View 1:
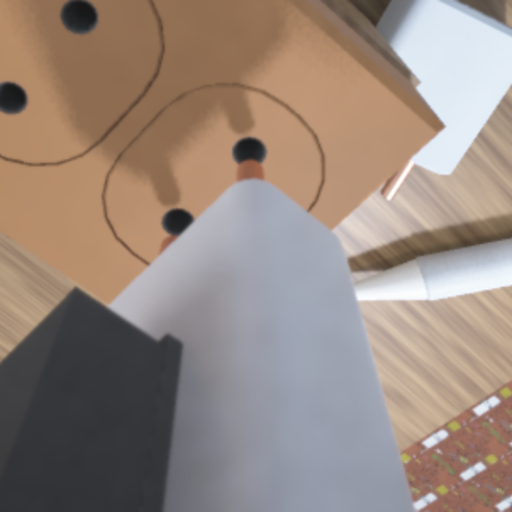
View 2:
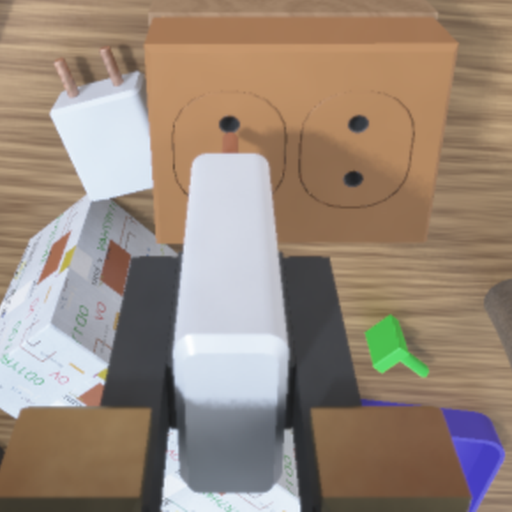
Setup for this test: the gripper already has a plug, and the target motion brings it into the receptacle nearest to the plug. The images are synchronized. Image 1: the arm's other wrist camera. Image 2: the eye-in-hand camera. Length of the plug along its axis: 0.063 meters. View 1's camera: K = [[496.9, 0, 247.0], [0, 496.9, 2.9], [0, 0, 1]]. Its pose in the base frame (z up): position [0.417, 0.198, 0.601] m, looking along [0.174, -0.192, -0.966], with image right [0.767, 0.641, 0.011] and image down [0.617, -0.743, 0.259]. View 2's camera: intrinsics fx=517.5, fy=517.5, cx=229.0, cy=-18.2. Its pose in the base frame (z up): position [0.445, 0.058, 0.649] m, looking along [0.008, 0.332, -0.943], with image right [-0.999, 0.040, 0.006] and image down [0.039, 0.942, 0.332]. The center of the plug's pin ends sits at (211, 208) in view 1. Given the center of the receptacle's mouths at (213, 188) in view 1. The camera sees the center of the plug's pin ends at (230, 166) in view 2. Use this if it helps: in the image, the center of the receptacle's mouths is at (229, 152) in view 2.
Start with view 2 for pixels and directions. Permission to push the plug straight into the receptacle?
Yes. It's lined up and straight, so push it straight in.
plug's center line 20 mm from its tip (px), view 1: (202, 313)
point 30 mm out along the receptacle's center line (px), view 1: (198, 346)
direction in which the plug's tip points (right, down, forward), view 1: [-0.01, -0.26, 0.96]
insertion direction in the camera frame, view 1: [-0.01, -0.26, 0.97]
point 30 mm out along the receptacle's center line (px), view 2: (230, 235)
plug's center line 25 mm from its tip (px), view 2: (230, 238)
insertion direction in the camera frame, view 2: [-0.01, -0.33, 0.94]
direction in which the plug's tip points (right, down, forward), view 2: [0.00, -0.33, 0.94]
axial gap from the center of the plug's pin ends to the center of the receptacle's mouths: 5.8 mm
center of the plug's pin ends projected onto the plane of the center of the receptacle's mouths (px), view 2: (230, 153)
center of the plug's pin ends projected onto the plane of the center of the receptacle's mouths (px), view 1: (213, 186)
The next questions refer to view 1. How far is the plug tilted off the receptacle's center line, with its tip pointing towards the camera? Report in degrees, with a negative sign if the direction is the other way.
0.2
